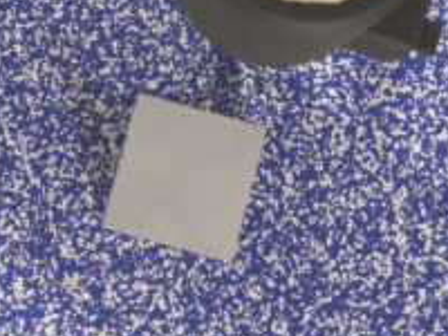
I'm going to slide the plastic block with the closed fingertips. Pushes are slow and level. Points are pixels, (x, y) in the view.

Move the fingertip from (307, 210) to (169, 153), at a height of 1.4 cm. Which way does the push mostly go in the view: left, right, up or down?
left

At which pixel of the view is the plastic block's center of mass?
(180, 179)

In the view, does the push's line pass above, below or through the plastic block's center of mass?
Above it

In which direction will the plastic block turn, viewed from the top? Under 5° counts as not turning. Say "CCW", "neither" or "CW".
CCW
